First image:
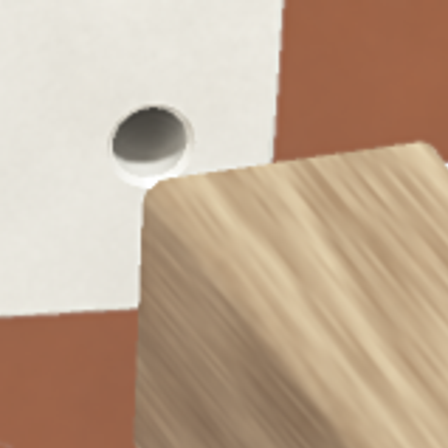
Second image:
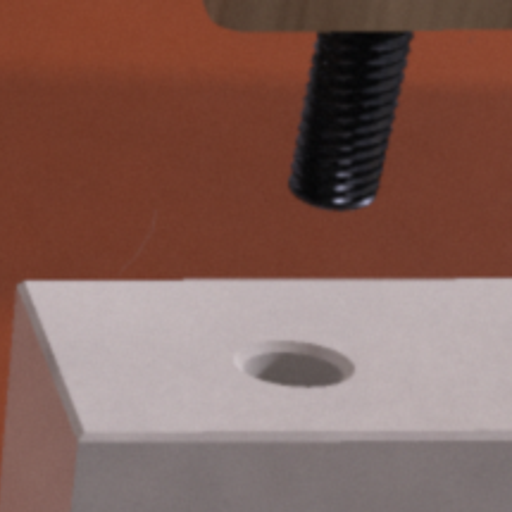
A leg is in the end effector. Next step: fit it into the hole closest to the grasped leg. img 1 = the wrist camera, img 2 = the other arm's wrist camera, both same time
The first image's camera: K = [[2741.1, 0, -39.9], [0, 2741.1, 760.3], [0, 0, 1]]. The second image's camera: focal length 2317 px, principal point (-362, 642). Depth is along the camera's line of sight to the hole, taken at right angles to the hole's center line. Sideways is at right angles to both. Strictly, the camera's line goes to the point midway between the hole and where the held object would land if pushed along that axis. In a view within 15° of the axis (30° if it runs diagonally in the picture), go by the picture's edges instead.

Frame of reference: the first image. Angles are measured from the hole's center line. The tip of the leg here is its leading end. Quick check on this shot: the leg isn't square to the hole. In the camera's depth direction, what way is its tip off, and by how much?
Toward the camera, 4°
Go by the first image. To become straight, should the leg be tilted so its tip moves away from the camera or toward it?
It should be tilted so its tip moves away from the camera.
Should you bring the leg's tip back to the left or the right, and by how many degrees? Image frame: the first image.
The right, 10°
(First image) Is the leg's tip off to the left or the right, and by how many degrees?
The left, 10°
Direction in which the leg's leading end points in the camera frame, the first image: [-0.29, -0.59, 0.76]
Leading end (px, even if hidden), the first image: (207, 210)
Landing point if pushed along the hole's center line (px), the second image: (302, 380)
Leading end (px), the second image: (331, 190)
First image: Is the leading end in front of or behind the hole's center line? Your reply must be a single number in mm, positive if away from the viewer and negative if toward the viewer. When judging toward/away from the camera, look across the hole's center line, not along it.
1.2
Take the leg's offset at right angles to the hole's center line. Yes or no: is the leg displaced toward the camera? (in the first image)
No
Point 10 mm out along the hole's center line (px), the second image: (314, 228)
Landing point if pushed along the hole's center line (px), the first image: (181, 145)
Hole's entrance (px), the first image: (150, 145)
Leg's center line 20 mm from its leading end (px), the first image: (292, 314)
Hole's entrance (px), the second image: (294, 363)
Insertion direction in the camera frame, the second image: [0.00, 0.86, 0.50]
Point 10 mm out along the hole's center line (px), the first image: (169, 193)
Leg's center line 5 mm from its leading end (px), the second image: (346, 122)
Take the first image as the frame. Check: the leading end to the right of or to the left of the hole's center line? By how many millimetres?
Right, 2.6 mm
